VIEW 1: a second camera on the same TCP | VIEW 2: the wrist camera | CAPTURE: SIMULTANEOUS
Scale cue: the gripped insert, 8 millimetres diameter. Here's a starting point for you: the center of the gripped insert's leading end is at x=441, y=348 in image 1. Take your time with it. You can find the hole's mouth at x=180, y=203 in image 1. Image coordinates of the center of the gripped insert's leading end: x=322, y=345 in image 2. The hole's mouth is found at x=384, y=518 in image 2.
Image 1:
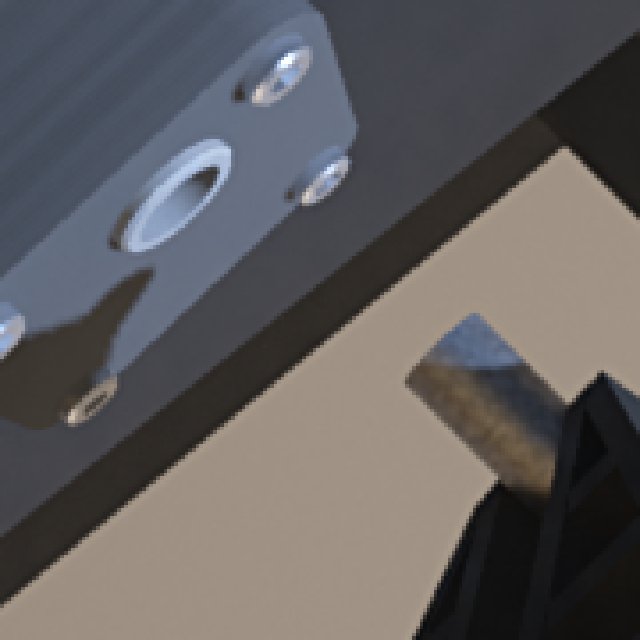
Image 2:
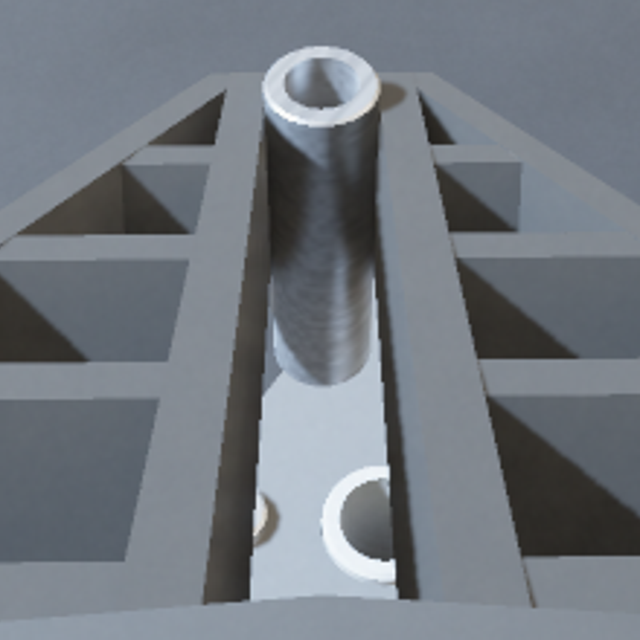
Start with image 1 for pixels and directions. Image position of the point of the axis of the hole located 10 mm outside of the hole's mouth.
x=272, y=295

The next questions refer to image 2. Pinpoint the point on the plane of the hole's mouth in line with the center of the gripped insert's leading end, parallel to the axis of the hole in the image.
x=322, y=489

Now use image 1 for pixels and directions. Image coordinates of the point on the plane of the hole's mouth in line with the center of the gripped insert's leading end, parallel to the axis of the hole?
x=239, y=146

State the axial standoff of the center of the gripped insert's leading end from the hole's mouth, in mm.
22

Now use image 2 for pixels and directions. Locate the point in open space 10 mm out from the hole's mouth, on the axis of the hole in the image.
x=387, y=458

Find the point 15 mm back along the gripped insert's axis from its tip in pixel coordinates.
x=322, y=225

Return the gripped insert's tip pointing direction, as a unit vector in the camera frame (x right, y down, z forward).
[-0.01, 0.76, 0.65]

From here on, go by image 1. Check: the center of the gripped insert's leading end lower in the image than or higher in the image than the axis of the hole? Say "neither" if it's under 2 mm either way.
Higher

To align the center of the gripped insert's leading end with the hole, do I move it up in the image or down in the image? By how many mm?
6 mm down

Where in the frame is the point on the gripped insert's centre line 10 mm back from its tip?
x=531, y=439
